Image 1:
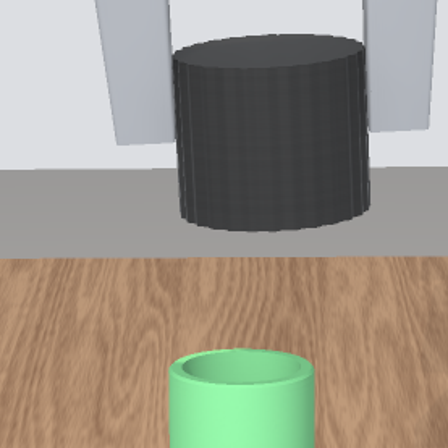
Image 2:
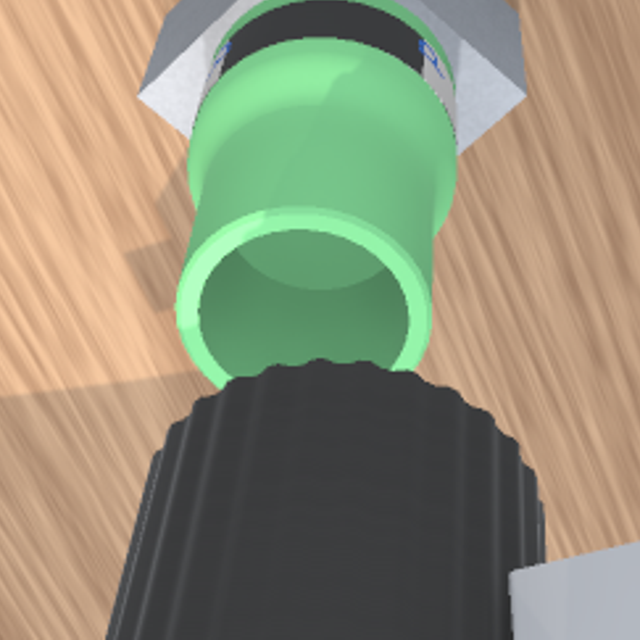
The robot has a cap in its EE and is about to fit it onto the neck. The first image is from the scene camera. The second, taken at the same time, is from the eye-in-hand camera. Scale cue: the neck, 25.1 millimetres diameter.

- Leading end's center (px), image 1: (275, 209)
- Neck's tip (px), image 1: (241, 366)
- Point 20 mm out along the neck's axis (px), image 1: (240, 252)
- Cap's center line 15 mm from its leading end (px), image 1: (271, 122)
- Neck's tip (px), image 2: (303, 318)
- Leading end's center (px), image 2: (343, 515)
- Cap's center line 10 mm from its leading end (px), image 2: (332, 620)
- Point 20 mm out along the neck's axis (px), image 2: (284, 467)
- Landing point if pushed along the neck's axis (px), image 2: (359, 301)
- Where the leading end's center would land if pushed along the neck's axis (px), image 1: (275, 366)
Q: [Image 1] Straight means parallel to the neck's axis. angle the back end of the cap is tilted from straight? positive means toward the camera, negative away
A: +2°
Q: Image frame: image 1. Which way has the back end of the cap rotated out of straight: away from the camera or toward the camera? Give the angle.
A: Toward the camera, 2°
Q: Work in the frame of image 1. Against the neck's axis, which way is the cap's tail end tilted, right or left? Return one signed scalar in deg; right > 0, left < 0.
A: -2
